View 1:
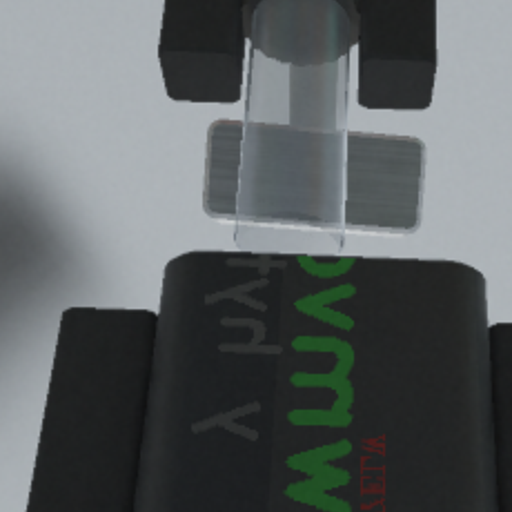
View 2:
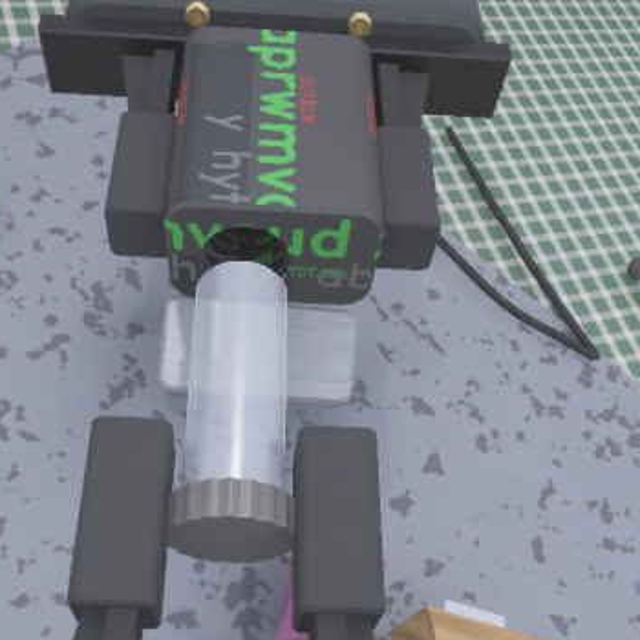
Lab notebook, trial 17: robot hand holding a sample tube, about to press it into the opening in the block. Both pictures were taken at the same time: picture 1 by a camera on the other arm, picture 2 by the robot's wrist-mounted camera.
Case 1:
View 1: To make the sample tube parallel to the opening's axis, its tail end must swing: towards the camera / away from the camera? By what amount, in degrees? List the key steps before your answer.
Tip at (288, 247)
30 mm back along its center line: (298, 73)
If it were straight, that would be at (298, 80)
The difference has a component of 6.8 px towards the camera
At about 4.66 px/mm, that's 6.8 / 4.66 = 1.5 mm
Its tail end leans asin(1.5 / 30) = 3° that way, so its tip points away from the camera
Final answer: away, 3°
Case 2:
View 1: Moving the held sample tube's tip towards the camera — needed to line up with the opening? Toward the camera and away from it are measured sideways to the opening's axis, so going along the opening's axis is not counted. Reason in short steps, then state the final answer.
Tip at (288, 247), opening at (285, 303)
Gap along the axis ≈ 12.0 mm
Pushed straight in, it lands at (284, 325)
Its miss has a component of 22.6 px away from the camera
Scale that way ≈ 3.81 px/mm
Offset = 22.6 / 3.81 = 5.9 mm
Final answer: yes
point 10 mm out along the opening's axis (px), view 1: (289, 236)
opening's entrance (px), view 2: (245, 259)
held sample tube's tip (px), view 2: (242, 287)
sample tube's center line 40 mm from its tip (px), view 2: (232, 509)
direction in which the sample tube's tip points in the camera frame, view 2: [0.01, -0.88, 0.47]
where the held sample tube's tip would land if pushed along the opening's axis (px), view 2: (244, 235)
